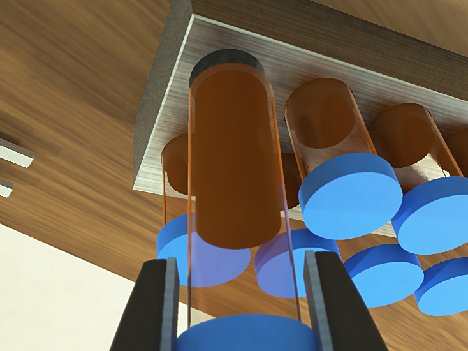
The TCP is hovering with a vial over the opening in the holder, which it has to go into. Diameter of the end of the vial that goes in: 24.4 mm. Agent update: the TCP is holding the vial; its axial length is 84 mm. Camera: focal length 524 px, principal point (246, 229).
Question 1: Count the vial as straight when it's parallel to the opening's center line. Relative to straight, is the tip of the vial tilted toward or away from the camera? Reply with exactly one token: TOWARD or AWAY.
TOWARD
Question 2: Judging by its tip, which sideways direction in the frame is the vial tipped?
Right
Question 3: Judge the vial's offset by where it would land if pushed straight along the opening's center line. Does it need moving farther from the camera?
Yes.
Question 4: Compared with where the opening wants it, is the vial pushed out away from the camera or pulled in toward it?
Pulled in
